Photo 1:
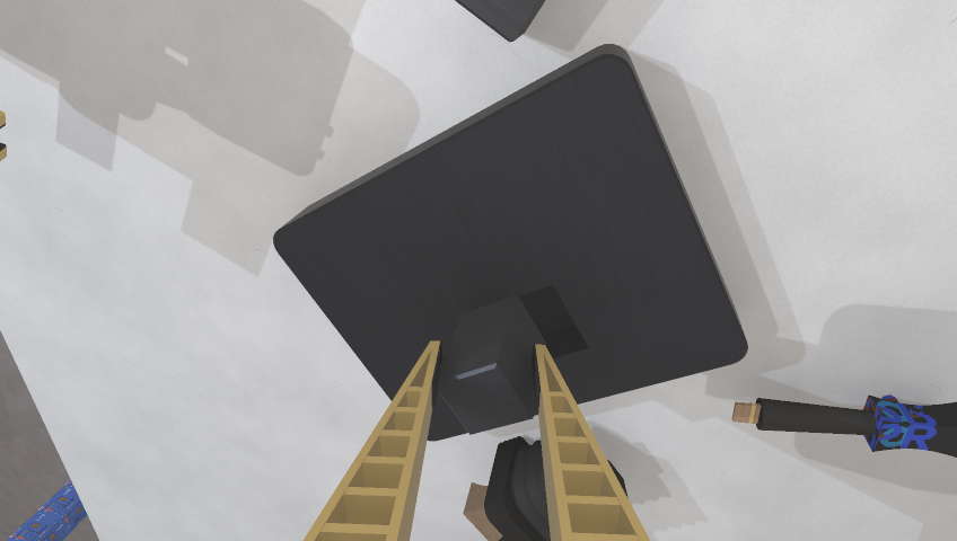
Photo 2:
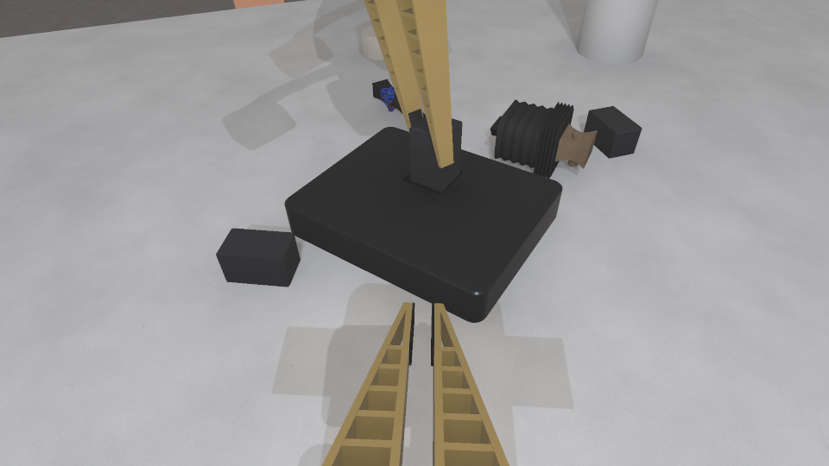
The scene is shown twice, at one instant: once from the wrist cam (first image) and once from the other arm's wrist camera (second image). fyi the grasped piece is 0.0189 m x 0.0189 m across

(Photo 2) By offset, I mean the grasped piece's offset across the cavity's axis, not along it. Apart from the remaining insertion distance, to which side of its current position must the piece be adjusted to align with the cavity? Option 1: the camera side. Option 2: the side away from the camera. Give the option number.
2
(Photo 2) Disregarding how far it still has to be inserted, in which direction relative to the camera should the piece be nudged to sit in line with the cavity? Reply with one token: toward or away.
away
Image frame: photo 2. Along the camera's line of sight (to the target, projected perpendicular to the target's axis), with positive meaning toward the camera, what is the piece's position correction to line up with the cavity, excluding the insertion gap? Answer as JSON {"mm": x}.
{"mm": -9.0}
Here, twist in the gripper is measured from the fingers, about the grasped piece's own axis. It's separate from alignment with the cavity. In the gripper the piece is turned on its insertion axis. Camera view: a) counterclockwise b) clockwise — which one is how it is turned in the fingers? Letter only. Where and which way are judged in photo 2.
a
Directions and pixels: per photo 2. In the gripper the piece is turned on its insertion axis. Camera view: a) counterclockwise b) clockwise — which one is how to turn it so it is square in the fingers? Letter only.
b
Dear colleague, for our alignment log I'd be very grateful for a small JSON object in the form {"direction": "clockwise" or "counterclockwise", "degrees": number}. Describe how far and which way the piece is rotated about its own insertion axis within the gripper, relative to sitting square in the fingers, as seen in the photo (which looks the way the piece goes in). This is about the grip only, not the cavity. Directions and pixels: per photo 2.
{"direction": "counterclockwise", "degrees": 31}
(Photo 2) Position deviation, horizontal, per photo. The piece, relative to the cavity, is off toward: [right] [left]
Right
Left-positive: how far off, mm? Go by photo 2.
-1.5 mm
